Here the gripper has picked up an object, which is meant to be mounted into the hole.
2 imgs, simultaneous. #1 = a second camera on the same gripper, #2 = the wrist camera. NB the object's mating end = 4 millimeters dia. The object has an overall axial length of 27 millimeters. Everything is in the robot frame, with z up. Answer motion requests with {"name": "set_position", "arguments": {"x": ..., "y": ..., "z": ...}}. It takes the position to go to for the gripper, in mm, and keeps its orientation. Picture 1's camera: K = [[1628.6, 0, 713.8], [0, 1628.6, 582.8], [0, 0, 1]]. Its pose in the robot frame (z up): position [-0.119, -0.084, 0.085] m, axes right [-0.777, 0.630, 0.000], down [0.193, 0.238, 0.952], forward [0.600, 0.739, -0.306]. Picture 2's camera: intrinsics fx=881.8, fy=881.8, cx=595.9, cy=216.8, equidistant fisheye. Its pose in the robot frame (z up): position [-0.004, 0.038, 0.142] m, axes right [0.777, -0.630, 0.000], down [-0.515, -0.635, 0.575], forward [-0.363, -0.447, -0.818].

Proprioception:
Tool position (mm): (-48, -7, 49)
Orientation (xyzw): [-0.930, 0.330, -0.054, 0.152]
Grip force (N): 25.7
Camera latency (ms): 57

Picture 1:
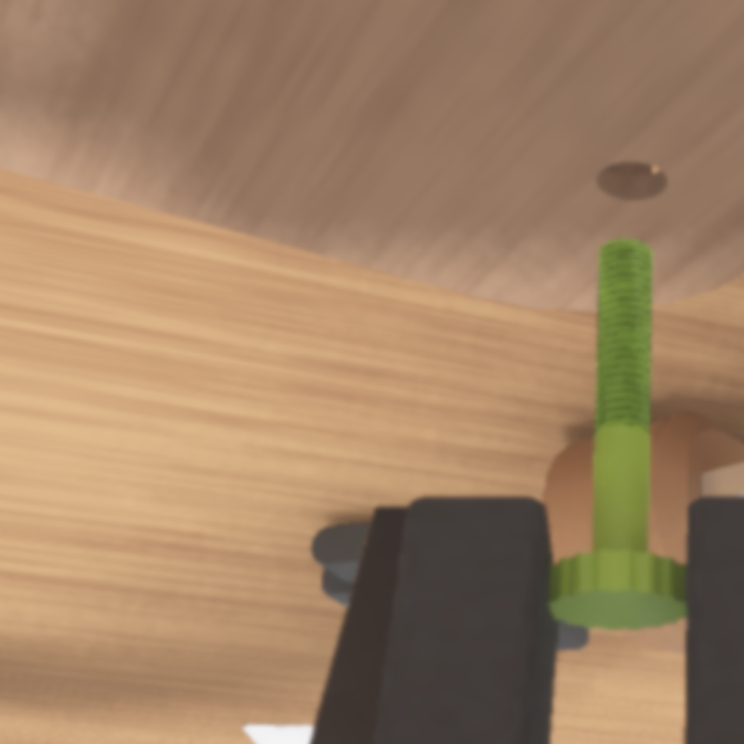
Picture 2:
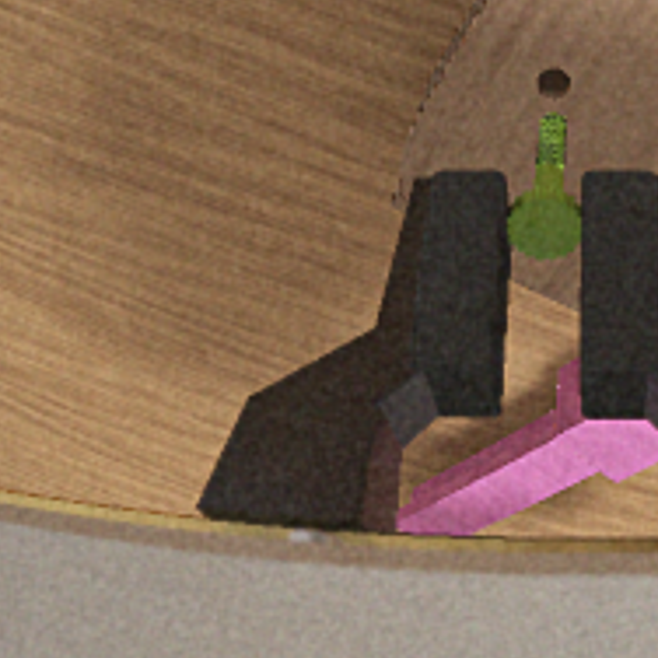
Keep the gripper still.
{"name": "set_position", "arguments": {"x": -48, "y": -7, "z": 49}}

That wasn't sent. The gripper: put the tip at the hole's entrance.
{"name": "set_position", "arguments": {"x": -46, "y": -5, "z": 41}}

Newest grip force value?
25.7 N
